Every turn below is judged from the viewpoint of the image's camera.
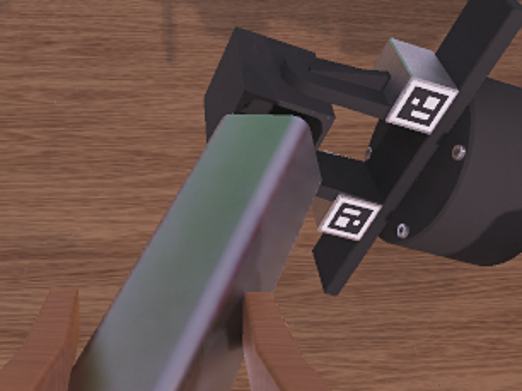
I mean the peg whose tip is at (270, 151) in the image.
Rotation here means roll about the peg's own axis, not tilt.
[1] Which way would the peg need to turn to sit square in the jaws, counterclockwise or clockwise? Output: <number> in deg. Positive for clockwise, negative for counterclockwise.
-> 19
